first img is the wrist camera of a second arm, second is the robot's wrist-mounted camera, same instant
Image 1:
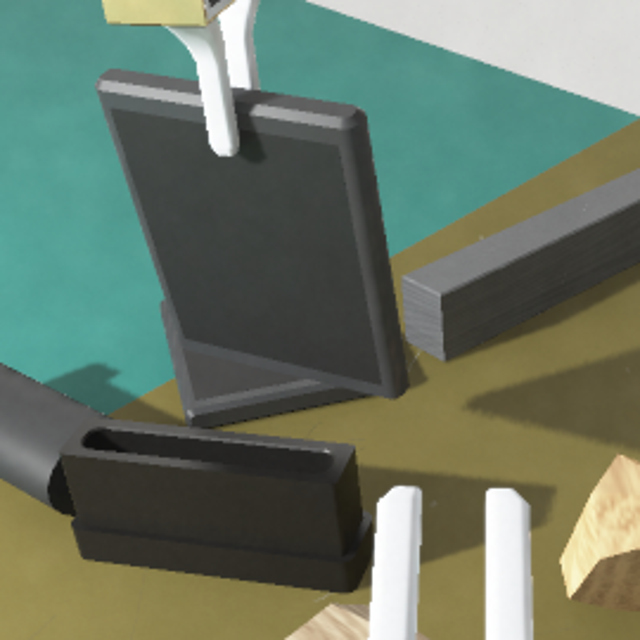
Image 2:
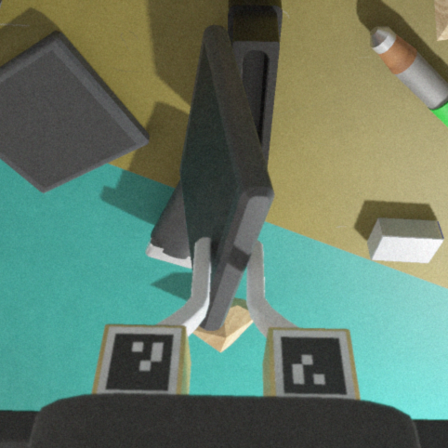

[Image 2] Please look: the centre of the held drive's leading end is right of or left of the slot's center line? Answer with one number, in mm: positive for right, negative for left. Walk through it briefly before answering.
Leading end at (200, 108), slot at (251, 126)
Gap along the axis ≈ 12.1 mm
Pushed straight in, it lands at (202, 88)
Its miss has a component of 50.4 px left
Scale that way ≈ 2.72 px/mm
Offset = 50.4 / 2.72 = 18.5 mm
=> -18.5
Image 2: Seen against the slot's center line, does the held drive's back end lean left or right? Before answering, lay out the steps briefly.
Leading end at (200, 108)
50 mm back along its center line: (220, 219)
If it were straight, that would be at (190, 219)
The difference has a component of 30.3 px right
At about 3.64 px/mm, that's 30.3 / 3.64 = 8.3 mm
Its back end leans asin(8.3 / 50) = 10° that way, so its leading end points left
=> Right
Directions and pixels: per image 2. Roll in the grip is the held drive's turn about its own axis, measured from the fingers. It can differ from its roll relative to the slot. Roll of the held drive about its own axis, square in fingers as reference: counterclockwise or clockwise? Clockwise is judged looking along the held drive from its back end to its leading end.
Clockwise
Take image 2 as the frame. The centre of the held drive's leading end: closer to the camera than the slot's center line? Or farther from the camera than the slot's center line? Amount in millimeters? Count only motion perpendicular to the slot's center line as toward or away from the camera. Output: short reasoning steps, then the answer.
Image 2: leading end at (200, 108), slot at (251, 126)
Image 1: leading end at (292, 367), slot at (205, 449)
Let g be the gap along the axis, d the offset away from image 2's camera, and s the offset to the right in image 2
s ≈ -18.5 mm
In image 2 it looks -6.4 mm out along the axis: 0.61 g + 0.79 d + 0.06 s = -6.4
In image 1 it looks 23.0 mm across the axis (right is positive): -0.87 d - 0.5 s = 23.0
Solving: g = 11.8 mm, d = -15.8 mm
=> Closer, 15.8 mm
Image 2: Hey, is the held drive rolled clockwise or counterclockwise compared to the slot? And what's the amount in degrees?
Clockwise, 11°
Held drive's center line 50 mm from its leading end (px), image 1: (245, 179)
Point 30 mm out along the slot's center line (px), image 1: (182, 334)
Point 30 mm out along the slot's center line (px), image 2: (252, 181)
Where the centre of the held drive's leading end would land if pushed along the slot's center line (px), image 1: (298, 411)
